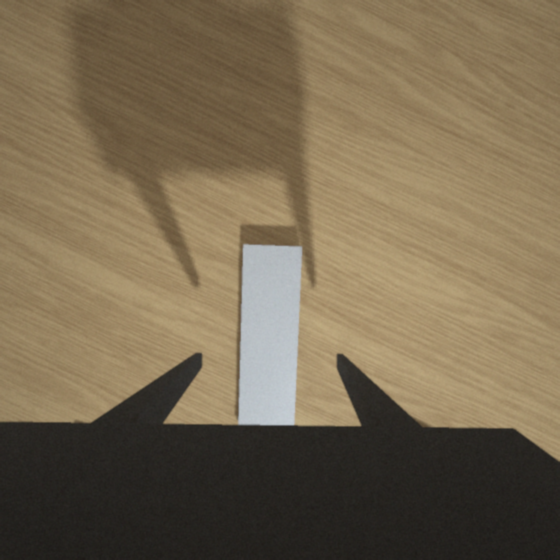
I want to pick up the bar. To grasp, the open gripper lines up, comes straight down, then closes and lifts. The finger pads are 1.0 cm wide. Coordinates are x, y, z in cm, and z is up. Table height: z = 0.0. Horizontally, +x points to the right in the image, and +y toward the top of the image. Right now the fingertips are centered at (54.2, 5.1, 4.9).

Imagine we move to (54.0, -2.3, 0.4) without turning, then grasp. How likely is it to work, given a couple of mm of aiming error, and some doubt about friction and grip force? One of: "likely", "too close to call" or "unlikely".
likely

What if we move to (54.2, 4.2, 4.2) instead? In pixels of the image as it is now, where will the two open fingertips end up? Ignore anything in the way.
(206, 369) and (334, 370)

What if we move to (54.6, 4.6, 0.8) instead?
(224, 345) and (330, 346)

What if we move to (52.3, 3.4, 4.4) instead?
(177, 380) and (305, 382)

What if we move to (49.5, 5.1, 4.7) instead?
(131, 357) and (262, 358)

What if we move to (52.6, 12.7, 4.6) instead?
(176, 239) and (312, 239)

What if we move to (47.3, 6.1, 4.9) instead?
(94, 344) and (227, 345)
